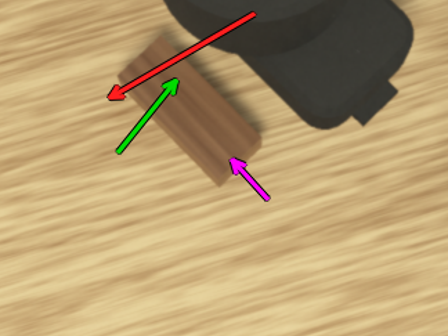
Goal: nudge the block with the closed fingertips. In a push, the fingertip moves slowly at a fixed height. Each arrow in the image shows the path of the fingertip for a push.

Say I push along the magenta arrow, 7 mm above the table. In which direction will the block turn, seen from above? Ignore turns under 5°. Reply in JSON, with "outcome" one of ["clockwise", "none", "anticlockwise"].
{"outcome": "none"}
